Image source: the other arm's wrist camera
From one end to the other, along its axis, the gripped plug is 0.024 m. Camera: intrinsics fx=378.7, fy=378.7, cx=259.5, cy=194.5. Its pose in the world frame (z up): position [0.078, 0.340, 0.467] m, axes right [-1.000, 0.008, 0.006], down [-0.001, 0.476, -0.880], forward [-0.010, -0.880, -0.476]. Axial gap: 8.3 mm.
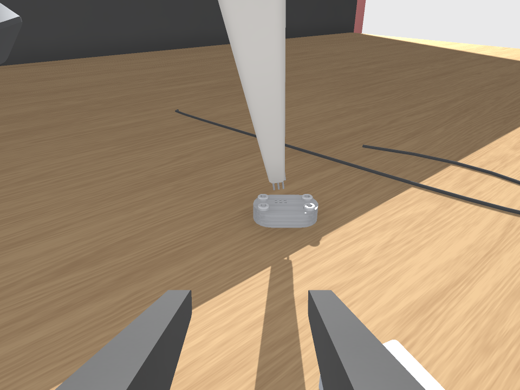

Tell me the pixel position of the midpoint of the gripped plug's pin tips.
(278,187)
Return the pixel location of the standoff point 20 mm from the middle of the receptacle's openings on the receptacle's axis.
(281,168)
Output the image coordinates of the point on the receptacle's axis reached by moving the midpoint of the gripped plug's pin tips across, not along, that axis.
(281,187)
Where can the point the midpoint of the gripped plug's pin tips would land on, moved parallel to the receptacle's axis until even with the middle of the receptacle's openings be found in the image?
(278,201)
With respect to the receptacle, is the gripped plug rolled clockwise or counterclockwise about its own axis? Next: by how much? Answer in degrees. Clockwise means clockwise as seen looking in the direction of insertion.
Unclear from this view: somewhere between 7° clockwise and 35° counterclockwise. A closer look or another angle would help.
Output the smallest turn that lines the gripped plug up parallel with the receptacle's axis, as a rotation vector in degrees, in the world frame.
[5, -8, 0]
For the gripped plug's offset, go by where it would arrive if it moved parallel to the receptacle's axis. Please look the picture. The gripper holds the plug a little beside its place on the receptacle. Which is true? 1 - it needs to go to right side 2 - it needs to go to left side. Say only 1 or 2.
1
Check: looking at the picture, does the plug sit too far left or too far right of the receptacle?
Too far left
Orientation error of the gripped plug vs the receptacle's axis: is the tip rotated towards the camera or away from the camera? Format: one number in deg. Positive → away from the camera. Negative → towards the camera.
6
